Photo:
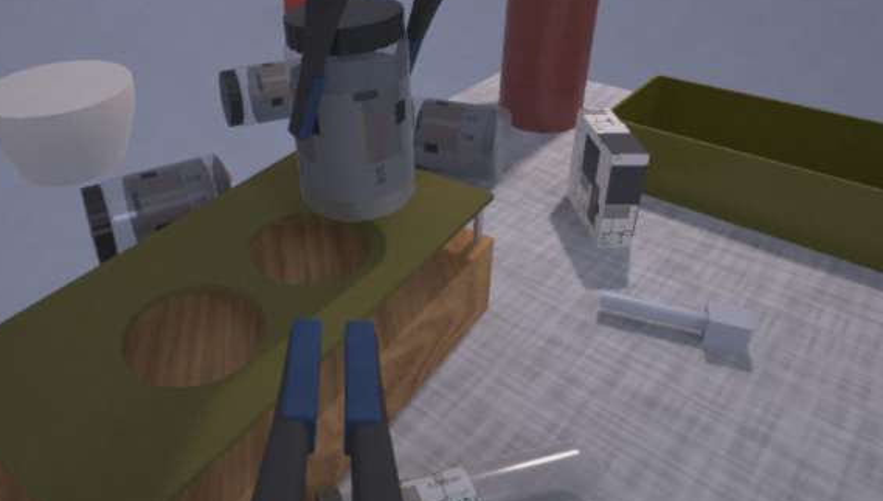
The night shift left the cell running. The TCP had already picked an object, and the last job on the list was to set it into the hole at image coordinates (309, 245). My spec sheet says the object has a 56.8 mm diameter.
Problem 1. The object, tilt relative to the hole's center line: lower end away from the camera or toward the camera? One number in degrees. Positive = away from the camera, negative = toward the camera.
-1.1
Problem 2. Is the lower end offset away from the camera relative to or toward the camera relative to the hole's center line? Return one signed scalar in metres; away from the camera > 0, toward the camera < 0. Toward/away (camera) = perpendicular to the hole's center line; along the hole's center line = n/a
+0.018
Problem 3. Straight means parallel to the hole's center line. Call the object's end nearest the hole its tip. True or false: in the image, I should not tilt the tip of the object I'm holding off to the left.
False
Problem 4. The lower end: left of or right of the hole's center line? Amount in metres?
right, 0.025 m
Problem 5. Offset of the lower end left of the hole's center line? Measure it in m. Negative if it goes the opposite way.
-0.025
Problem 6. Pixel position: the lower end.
x=358, y=193
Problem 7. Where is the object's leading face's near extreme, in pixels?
x=361, y=221
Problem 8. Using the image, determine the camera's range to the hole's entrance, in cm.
33.8 cm
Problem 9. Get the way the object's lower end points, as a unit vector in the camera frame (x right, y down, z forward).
[0.10, 0.90, 0.43]
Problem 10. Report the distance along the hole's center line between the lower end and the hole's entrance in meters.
0.018 m
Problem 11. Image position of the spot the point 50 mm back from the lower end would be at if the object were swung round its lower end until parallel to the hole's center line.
x=356, y=102
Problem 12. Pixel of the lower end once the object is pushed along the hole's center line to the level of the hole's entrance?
x=358, y=223
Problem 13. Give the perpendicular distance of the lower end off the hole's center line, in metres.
0.031 m
